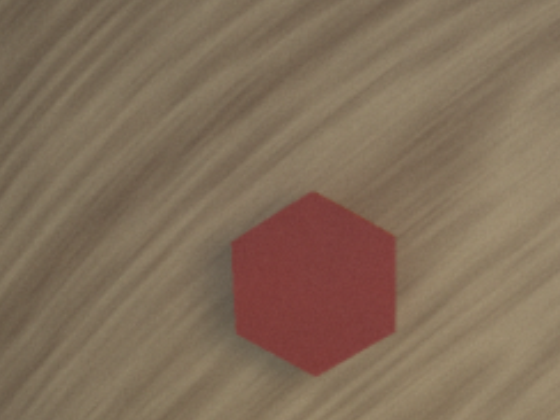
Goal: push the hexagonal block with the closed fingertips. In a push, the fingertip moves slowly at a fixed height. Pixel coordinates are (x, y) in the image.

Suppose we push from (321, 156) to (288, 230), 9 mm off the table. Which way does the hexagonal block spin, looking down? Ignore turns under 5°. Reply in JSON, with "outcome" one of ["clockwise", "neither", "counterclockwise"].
{"outcome": "counterclockwise"}
